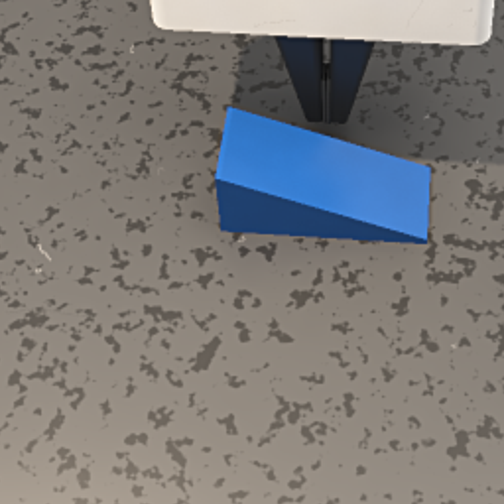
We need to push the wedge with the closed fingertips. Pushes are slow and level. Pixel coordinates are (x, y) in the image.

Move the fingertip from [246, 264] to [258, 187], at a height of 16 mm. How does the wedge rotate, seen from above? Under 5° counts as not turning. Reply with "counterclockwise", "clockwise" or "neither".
clockwise

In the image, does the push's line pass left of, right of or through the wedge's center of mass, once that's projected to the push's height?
Left of it

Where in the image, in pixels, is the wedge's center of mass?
[298, 182]

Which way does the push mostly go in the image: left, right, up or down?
up
